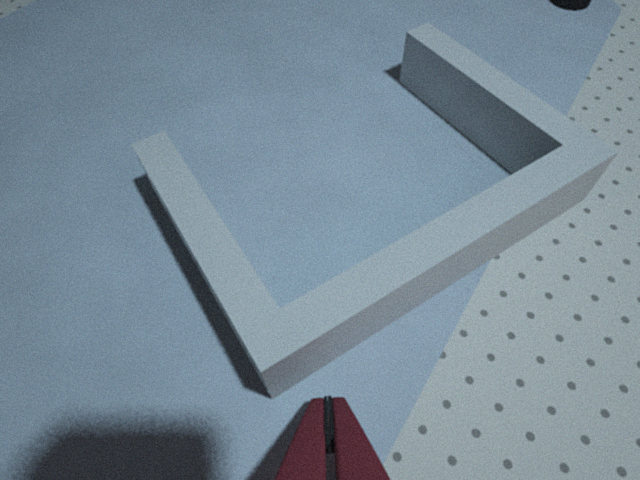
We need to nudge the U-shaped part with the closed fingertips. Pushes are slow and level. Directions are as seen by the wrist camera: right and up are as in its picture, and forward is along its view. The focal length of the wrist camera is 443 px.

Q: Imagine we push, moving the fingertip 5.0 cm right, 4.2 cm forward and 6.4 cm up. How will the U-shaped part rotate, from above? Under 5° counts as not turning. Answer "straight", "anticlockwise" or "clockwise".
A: straight
